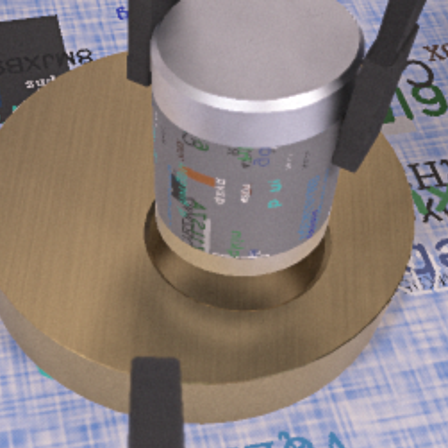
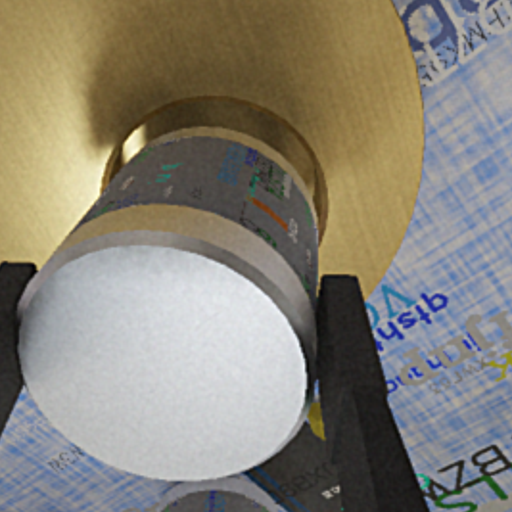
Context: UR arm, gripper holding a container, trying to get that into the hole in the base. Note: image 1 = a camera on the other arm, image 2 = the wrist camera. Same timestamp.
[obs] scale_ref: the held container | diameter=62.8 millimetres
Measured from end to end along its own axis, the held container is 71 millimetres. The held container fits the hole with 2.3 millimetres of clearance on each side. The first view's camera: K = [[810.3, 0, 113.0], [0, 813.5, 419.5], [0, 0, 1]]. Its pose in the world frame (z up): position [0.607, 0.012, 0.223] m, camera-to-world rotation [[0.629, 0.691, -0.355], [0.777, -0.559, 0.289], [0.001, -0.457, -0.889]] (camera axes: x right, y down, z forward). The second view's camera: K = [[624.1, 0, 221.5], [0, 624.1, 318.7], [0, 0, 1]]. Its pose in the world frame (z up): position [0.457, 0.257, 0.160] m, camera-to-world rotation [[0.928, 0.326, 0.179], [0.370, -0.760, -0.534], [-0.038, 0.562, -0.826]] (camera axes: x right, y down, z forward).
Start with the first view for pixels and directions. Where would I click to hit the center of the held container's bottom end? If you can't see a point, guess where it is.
x=240, y=214

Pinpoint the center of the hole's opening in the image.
x=237, y=234

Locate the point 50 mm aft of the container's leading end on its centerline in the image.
x=251, y=97

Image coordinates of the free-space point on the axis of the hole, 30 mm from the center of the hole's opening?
x=249, y=177

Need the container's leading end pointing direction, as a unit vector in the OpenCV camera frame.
[0.07, 0.52, 0.85]

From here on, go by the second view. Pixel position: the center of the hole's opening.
x=213, y=212

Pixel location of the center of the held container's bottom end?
x=211, y=231

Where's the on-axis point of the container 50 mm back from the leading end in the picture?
x=179, y=321

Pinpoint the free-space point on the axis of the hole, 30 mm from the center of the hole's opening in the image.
x=208, y=259

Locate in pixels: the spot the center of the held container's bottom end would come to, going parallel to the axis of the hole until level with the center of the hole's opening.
x=213, y=214

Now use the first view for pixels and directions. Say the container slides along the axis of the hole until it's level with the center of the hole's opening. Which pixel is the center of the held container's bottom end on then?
x=236, y=235

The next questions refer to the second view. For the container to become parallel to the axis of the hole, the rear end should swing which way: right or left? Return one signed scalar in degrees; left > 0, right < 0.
-6

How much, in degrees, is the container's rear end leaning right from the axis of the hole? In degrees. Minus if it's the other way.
-6

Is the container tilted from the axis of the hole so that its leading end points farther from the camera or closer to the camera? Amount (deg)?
Farther, 1 degree
